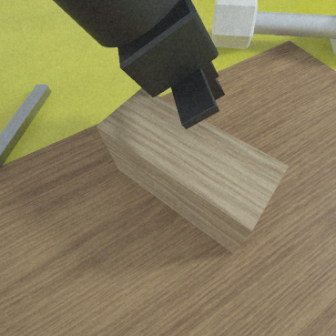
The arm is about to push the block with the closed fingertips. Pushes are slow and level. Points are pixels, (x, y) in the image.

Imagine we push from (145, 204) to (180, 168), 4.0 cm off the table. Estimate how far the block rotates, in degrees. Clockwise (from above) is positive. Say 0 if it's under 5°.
0
